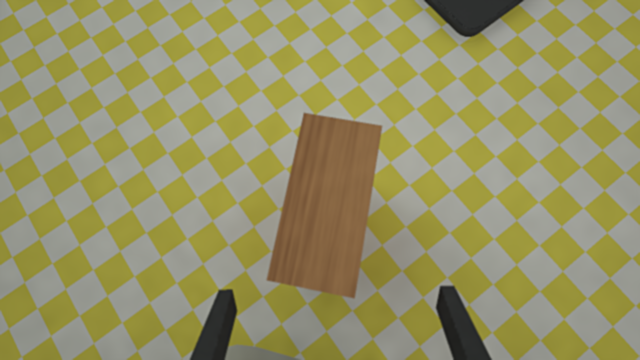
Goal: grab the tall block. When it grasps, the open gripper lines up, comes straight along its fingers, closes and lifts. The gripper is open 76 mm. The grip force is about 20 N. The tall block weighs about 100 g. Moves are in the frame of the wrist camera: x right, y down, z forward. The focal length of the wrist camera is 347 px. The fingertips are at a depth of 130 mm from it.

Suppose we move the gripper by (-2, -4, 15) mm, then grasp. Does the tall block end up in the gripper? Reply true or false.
true

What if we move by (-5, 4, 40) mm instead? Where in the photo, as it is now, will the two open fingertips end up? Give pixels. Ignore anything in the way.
(244, 281) and (399, 278)

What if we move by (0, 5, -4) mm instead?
(232, 317) and (441, 314)

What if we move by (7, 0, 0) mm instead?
(253, 300) and (456, 297)

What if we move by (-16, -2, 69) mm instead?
(236, 255) and (368, 252)
